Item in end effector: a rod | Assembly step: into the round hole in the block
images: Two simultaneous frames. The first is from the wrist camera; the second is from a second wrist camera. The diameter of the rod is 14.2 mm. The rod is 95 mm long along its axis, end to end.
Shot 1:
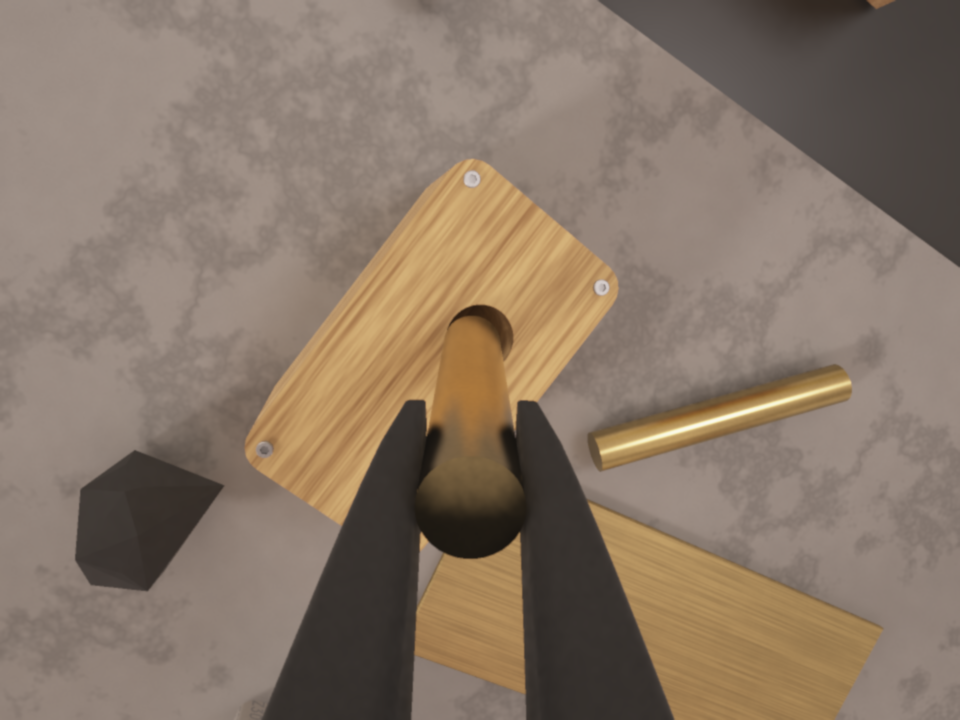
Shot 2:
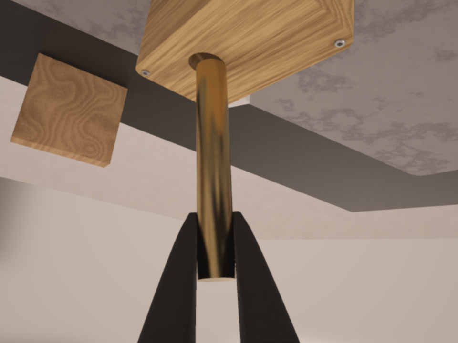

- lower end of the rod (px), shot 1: (471, 343)
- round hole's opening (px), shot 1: (479, 338)
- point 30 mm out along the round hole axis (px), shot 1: (503, 355)
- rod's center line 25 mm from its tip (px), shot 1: (471, 368)
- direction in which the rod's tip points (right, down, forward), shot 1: [-0.01, -0.25, 0.97]
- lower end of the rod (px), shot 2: (211, 69)
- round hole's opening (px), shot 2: (206, 64)
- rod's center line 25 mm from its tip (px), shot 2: (212, 115)
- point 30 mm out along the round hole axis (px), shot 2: (197, 121)
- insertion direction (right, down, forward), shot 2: [0.12, -0.95, 0.29]
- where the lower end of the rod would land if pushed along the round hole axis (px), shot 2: (212, 63)
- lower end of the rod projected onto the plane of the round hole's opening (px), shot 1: (470, 342)

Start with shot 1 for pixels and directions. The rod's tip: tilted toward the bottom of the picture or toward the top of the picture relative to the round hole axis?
up

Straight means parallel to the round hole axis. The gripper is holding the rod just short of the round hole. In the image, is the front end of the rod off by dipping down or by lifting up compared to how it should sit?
up

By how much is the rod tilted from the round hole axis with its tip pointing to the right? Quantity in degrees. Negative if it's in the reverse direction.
9

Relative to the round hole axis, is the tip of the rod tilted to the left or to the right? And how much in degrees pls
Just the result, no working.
9 degrees right

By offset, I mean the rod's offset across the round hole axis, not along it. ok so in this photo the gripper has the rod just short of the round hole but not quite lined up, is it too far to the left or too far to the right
too far to the left

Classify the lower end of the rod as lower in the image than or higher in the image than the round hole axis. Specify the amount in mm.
1 mm lower

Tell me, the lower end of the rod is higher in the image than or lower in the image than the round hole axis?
lower

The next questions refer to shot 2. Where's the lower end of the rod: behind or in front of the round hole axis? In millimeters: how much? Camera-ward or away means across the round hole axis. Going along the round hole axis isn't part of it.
1 mm in front

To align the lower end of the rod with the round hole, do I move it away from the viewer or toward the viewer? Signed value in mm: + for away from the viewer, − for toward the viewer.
1
